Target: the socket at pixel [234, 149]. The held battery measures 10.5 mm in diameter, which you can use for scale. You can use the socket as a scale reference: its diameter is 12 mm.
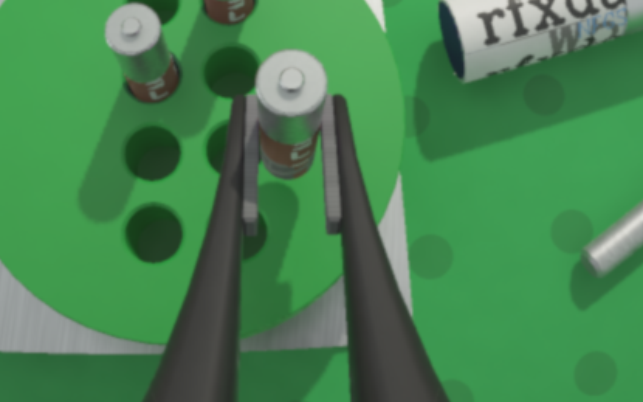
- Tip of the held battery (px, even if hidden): (287, 154)
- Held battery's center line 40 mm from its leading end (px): (291, 90)
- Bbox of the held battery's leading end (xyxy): [262, 129, 313, 179]
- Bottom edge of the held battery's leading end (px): (288, 179)
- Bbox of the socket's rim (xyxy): [205, 121, 263, 177]
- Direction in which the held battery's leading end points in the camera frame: [0.02, 0.41, 0.91]
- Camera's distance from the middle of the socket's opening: 17.0 cm
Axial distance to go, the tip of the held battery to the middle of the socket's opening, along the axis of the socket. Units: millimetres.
Can't tell exactly from nearly end-on: roughly 0 to 17 mm. A look from the side would help.
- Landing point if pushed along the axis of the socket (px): (287, 163)
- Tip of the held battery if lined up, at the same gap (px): (232, 139)
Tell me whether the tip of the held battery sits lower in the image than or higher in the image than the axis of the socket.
Lower
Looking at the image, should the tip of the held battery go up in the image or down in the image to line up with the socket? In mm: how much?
Up, 3 mm
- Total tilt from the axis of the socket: 0 degrees
